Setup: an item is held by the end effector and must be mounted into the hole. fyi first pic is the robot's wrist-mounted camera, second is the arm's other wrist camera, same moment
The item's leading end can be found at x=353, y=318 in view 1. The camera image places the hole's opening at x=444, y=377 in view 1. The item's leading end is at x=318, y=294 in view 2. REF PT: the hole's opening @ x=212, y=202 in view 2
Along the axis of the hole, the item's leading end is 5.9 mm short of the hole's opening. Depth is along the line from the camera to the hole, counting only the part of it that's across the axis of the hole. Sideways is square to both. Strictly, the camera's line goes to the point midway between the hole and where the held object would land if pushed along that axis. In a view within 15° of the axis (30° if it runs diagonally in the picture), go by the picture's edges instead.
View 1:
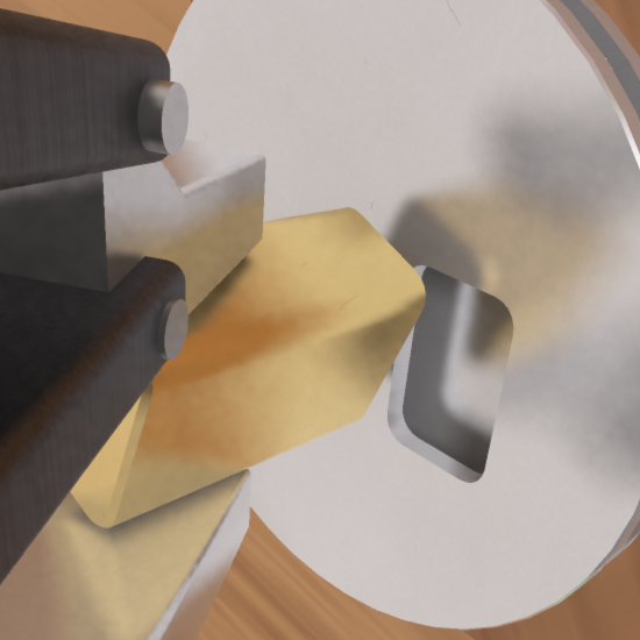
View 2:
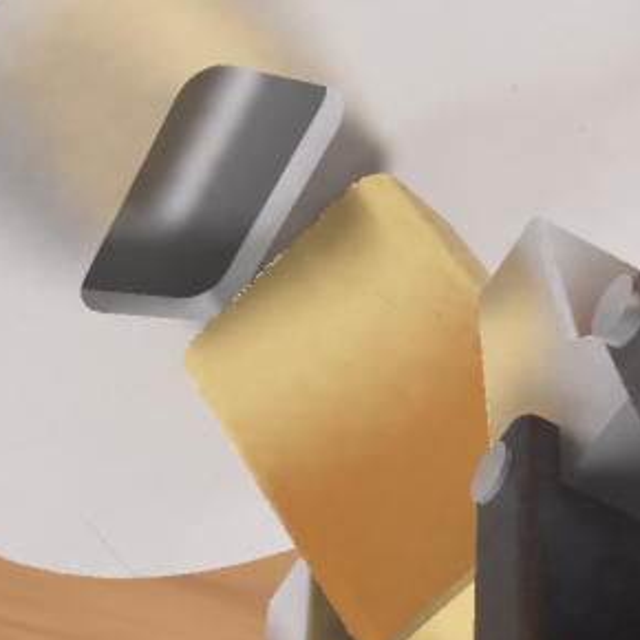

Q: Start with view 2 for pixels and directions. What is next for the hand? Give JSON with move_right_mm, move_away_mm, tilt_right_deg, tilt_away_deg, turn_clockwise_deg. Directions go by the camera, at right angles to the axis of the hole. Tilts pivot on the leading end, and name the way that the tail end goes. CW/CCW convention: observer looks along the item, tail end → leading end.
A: {"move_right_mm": -3.3, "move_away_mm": -13.5, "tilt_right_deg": 0, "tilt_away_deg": 0, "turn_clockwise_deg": -22}
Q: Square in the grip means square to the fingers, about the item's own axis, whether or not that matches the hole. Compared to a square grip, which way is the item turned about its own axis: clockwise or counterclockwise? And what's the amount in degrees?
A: 22 degrees clockwise
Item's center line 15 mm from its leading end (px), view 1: x=267, y=344
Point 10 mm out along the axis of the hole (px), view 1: x=396, y=397
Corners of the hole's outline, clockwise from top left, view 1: x=408, y=257, x=518, y=307, x=480, y=492, x=384, y=434
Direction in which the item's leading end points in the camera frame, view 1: [0.62, -0.29, 0.73]
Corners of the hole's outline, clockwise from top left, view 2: x=196, y=57, x=358, y=93, x=225, y=322, x=68, y=310
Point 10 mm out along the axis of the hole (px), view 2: x=259, y=270
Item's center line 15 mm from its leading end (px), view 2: x=391, y=397
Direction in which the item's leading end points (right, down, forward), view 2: [-0.49, -0.72, 0.49]
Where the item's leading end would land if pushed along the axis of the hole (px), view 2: x=291, y=256
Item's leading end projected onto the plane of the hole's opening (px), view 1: x=382, y=309
